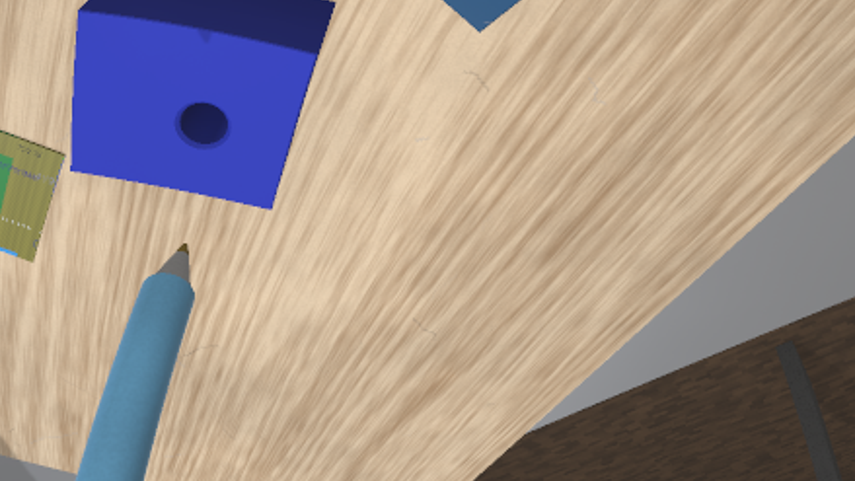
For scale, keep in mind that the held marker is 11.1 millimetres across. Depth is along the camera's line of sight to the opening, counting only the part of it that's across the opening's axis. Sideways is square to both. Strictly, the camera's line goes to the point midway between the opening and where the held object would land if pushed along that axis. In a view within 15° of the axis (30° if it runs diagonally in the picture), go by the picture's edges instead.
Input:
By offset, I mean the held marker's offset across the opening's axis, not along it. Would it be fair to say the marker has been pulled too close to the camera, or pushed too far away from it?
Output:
pushed
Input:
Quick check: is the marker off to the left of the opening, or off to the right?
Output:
It's off to the right.
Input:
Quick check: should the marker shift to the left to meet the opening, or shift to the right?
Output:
It should shift to the left.
